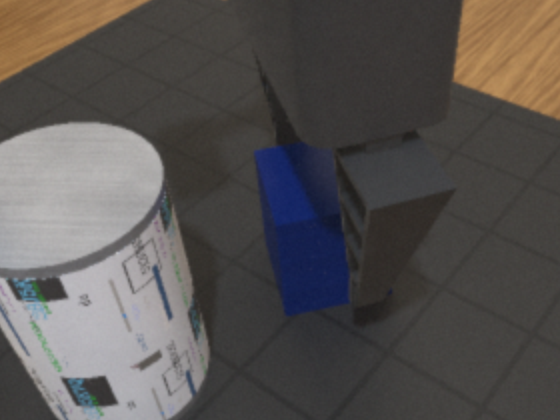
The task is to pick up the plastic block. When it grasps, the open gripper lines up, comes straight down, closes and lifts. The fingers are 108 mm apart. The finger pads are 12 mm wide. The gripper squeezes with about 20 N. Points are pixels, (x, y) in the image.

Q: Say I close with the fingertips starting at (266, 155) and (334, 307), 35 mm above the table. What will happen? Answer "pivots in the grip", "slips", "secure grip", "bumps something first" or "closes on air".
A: secure grip
